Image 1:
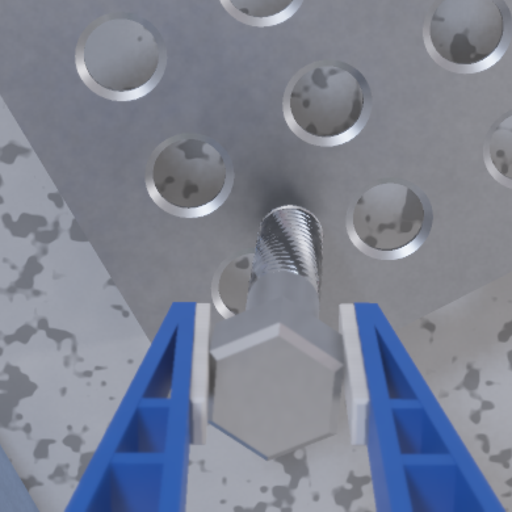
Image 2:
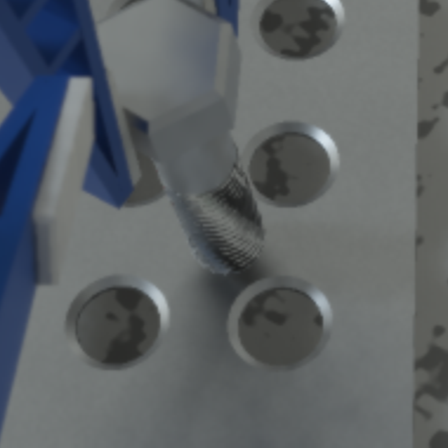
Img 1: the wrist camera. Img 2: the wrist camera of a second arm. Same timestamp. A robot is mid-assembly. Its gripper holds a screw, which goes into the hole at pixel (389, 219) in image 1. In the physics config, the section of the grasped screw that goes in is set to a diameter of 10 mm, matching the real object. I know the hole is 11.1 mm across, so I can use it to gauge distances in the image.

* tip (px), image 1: (290, 234)
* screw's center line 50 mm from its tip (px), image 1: (273, 389)
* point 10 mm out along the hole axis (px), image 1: (400, 242)
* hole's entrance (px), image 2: (289, 163)
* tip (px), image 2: (228, 239)
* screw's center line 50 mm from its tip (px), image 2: (159, 63)
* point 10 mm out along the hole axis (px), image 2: (283, 123)
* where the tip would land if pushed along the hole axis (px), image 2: (231, 256)
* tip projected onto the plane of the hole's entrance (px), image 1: (288, 224)
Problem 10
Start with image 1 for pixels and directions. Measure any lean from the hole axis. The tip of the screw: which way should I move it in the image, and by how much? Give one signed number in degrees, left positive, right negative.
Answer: 7°
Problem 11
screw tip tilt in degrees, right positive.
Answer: 7
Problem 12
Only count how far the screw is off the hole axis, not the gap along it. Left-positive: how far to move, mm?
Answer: -14.9 mm
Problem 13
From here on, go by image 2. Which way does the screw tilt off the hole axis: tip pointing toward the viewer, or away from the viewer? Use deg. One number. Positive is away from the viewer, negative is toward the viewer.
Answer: 6
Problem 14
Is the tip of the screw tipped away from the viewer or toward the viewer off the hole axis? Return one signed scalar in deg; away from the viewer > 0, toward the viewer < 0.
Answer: 6
